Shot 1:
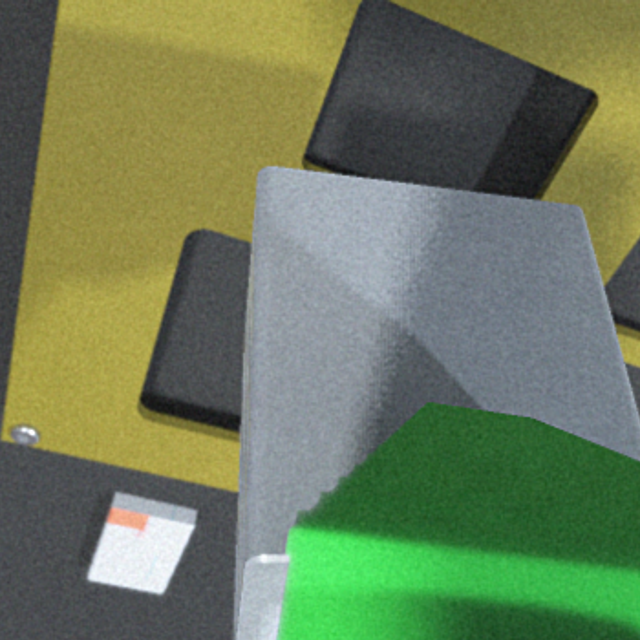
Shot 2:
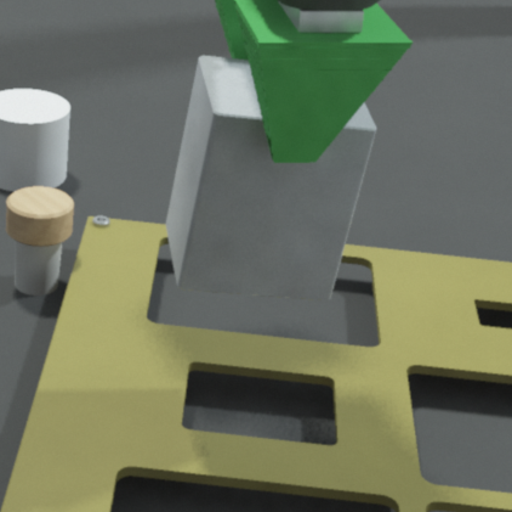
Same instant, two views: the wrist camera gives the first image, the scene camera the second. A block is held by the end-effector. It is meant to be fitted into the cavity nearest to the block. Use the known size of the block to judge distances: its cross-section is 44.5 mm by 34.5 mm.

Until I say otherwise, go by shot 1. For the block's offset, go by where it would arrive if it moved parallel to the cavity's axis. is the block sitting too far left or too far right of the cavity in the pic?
too far left
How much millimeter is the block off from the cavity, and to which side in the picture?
8.2 mm to the left
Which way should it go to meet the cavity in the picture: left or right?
Right
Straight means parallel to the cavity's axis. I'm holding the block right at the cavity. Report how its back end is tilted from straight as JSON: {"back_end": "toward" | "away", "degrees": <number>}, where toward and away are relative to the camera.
{"back_end": "away", "degrees": 6}
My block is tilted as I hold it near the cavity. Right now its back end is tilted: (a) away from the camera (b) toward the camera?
a
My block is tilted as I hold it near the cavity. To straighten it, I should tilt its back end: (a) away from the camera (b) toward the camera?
b
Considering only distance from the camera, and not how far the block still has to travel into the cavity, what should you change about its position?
Move it farther from the camera
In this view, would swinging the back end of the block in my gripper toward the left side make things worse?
No
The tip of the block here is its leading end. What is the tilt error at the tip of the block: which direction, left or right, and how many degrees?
Left, 3°
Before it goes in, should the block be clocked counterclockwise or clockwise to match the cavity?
clockwise
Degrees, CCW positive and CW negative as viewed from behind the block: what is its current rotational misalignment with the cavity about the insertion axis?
11°
